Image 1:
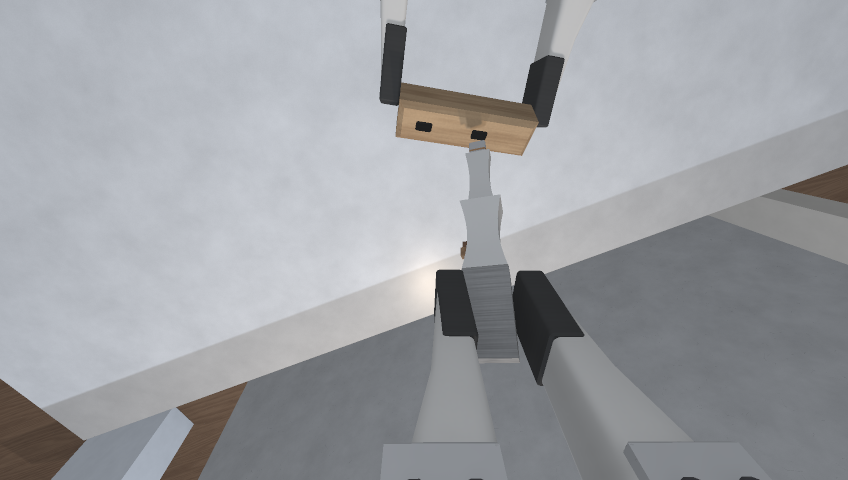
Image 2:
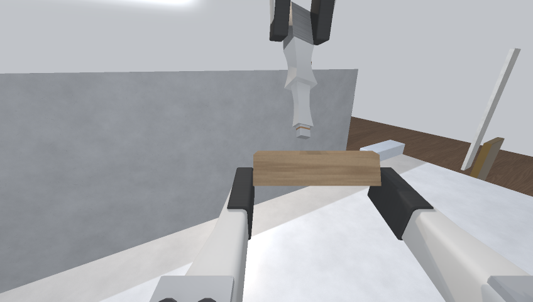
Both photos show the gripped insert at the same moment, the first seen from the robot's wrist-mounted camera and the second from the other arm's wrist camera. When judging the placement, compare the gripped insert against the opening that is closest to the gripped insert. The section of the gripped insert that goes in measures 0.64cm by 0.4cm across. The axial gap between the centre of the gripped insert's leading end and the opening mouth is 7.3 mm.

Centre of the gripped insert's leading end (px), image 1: (477, 144)

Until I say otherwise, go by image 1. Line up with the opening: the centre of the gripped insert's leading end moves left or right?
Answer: Right

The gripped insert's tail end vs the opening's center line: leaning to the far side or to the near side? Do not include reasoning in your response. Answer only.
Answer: Far side

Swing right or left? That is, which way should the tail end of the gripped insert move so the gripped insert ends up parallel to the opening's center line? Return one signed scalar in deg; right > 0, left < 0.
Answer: 5

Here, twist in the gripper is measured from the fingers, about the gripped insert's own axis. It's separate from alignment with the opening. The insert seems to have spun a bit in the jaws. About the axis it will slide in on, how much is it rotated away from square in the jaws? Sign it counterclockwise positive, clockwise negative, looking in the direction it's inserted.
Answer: 19°
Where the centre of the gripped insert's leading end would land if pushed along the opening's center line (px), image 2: (303, 151)
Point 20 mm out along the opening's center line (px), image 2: (299, 112)
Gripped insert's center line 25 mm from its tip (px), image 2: (301, 93)
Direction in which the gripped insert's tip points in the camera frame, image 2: [0.00, 0.96, -0.29]
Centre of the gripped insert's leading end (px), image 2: (303, 137)

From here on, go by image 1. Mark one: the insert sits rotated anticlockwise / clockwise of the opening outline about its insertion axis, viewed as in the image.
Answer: anticlockwise

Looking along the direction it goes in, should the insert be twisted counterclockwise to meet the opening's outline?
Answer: No.
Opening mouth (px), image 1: (478, 135)
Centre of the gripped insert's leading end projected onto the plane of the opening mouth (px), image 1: (475, 134)
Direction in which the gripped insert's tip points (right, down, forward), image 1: [0.03, -0.88, 0.47]
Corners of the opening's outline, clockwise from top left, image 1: (472, 129), (488, 132), (484, 140), (469, 138)
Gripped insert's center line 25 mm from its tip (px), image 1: (481, 195)
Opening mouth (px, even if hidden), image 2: (300, 151)

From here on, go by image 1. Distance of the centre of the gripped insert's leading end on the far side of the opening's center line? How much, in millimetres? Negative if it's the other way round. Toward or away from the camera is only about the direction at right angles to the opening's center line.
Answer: -0.9

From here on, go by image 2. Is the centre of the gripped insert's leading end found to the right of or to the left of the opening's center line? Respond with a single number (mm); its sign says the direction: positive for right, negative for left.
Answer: 1.6

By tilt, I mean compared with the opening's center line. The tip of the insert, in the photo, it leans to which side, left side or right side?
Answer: right

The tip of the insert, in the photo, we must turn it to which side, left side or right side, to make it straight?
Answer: left
